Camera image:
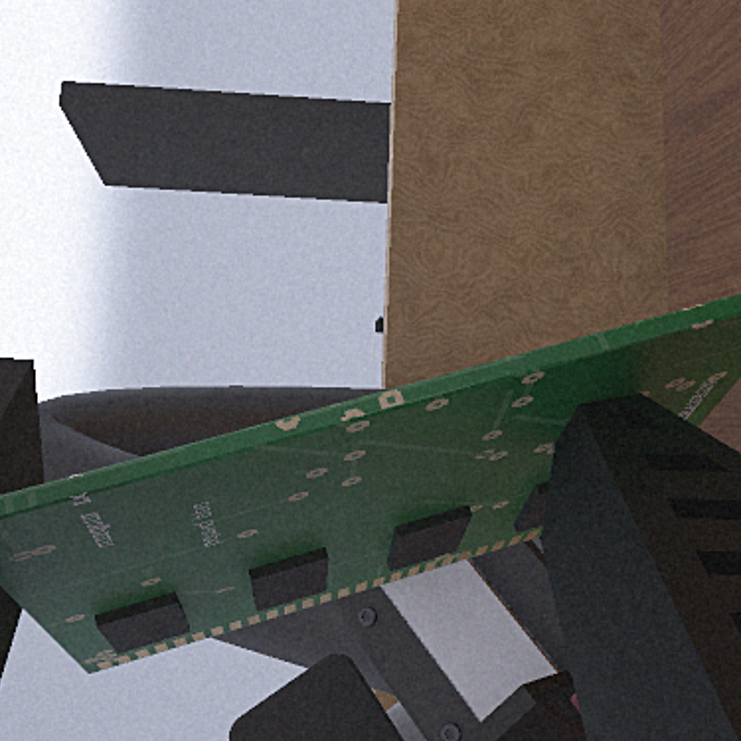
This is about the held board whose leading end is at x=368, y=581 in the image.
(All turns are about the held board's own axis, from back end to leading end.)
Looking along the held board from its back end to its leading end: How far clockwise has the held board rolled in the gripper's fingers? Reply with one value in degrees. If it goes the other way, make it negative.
-18
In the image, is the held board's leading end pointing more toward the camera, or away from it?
Away
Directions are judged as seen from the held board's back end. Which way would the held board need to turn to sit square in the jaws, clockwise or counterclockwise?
Clockwise
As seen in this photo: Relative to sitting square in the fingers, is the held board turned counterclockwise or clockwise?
Counterclockwise
